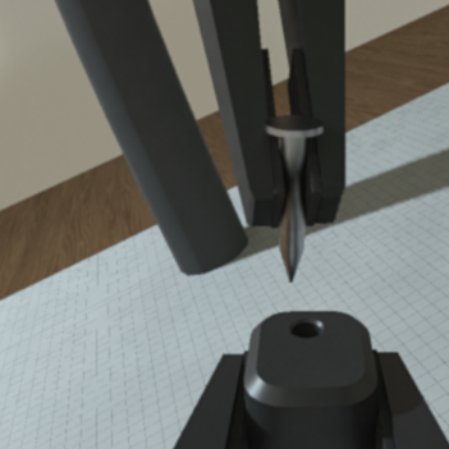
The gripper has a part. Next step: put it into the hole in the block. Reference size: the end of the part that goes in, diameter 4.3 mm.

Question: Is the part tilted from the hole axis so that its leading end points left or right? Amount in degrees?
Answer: left, 2°

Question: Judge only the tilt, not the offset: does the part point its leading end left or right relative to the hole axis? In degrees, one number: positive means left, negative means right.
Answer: +2

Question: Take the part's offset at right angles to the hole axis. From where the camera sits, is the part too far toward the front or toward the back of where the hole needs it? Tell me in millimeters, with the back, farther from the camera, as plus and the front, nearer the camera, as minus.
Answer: -2.4 mm

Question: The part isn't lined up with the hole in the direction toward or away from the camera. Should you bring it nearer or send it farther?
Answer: Farther
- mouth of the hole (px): [306, 328]
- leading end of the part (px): [290, 282]
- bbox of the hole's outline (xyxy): [291, 320, 321, 336]
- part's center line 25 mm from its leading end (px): [293, 142]
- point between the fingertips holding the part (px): [295, 211]
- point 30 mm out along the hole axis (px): [304, 170]
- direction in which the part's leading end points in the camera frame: [-0.02, 0.95, 0.30]
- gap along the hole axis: 10.7 mm
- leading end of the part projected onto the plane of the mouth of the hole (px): [292, 336]
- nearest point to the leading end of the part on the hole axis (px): [305, 274]
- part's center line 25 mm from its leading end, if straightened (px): [287, 141]
